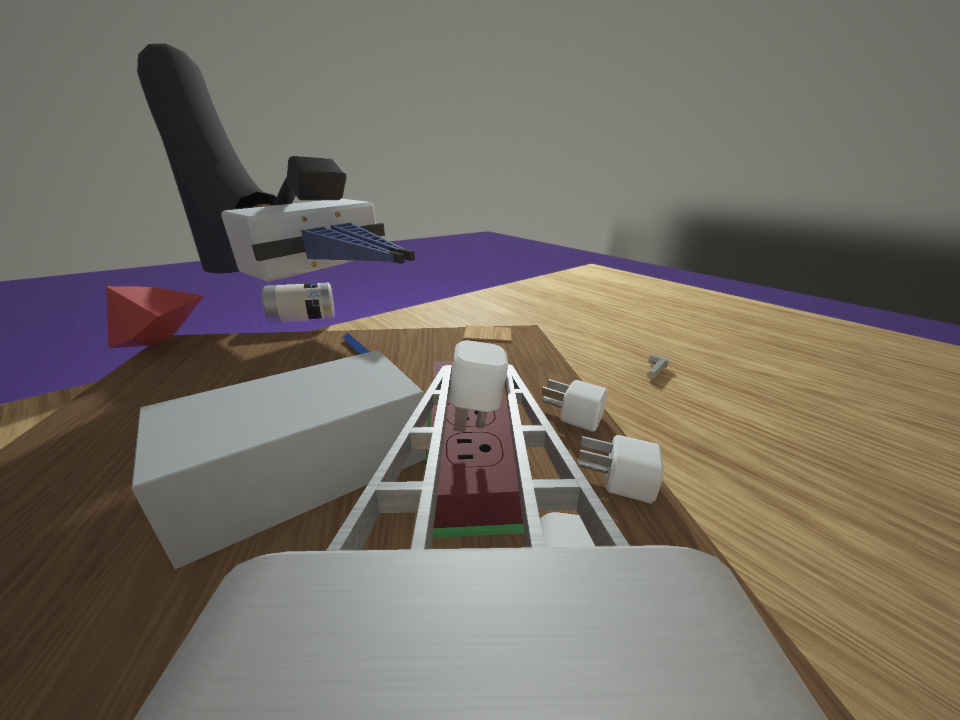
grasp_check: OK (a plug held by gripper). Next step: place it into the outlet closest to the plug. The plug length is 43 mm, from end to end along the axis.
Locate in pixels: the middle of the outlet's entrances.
(474, 448)

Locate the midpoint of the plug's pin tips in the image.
(468, 425)

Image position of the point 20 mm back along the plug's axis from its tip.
(474, 393)

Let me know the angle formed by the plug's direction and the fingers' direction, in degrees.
91 degrees

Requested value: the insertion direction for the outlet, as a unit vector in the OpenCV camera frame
[-0.04, 0.89, 0.46]

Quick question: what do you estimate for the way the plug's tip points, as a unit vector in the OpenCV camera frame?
[-0.16, 0.90, 0.40]

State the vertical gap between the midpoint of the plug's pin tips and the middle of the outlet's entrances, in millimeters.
12.2 mm

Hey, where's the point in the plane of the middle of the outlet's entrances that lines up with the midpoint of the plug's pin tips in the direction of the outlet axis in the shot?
(468, 443)

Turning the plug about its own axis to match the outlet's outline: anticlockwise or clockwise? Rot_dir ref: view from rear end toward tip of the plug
anticlockwise

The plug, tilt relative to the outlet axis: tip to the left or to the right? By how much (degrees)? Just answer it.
left, 7 degrees

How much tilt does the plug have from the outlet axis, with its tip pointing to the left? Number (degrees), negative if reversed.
7

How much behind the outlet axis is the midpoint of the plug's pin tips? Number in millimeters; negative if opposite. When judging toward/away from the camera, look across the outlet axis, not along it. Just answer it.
4.2

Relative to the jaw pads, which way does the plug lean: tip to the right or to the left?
left

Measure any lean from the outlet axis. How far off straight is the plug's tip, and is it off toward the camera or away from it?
3°, toward the camera

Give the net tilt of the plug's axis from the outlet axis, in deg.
8 degrees
